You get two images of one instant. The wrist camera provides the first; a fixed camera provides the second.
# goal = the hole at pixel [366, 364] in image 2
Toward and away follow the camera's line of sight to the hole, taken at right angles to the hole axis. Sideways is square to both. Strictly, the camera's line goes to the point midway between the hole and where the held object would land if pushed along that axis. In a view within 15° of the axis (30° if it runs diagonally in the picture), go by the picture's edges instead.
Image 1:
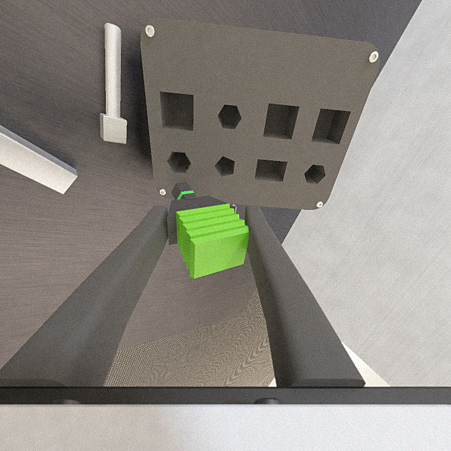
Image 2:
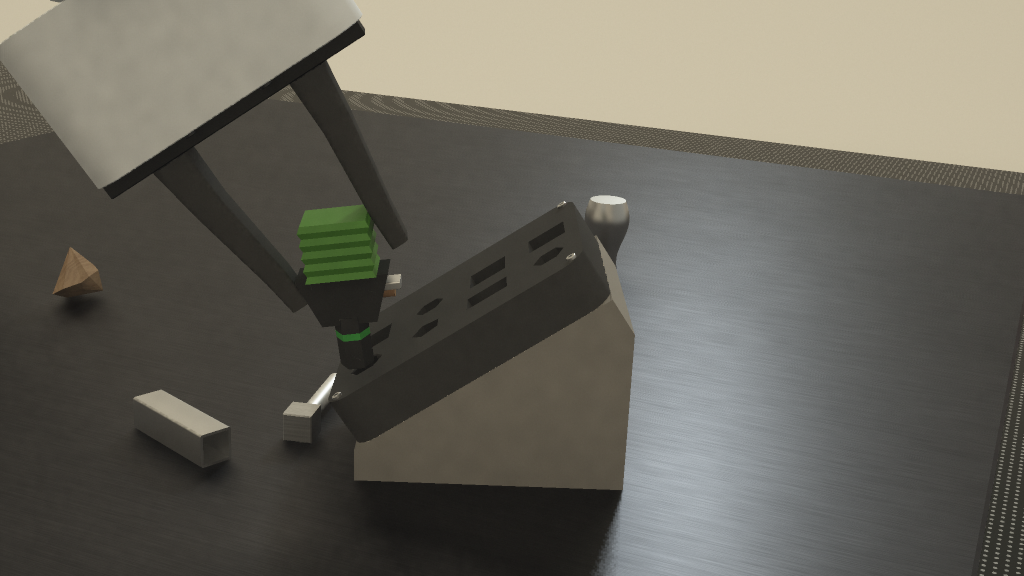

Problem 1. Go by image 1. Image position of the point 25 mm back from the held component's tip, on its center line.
(193, 210)
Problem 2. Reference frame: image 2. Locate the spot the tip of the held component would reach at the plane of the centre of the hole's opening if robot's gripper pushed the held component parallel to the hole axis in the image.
(367, 376)
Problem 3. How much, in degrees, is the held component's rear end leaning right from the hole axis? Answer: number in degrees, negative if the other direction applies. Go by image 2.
23.6
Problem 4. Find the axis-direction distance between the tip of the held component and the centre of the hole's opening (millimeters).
7
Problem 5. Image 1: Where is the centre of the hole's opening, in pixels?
(178, 162)
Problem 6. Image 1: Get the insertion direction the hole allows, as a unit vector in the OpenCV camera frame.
[0.00, -0.53, 0.85]
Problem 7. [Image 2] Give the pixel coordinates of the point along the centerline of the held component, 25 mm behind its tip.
(349, 307)
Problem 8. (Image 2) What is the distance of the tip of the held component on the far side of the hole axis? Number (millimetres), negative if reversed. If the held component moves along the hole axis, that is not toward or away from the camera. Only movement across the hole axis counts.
-16
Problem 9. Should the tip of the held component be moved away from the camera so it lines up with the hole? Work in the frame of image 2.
yes
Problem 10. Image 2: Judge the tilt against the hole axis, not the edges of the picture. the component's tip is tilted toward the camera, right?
no
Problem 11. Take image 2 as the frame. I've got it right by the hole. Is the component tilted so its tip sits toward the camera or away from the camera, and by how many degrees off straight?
Tip away from the camera, 12.1°
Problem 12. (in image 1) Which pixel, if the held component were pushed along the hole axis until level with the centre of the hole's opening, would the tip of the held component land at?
(182, 186)
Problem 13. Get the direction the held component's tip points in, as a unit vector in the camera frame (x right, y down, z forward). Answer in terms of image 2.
[0.10, 0.92, 0.37]
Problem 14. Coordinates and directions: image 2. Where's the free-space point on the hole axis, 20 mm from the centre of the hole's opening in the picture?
(340, 326)
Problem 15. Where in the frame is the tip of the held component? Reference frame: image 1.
(181, 190)
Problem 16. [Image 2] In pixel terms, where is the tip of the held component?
(357, 362)
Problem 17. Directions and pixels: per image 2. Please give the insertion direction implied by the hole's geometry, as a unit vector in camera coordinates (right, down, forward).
[0.53, 0.81, 0.27]
